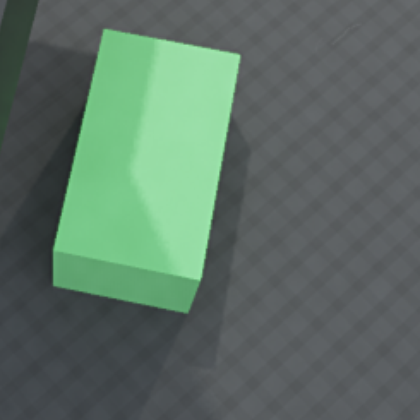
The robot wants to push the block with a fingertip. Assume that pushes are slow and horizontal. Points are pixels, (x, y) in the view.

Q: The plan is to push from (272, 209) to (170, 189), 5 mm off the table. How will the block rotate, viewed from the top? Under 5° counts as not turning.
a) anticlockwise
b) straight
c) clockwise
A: b
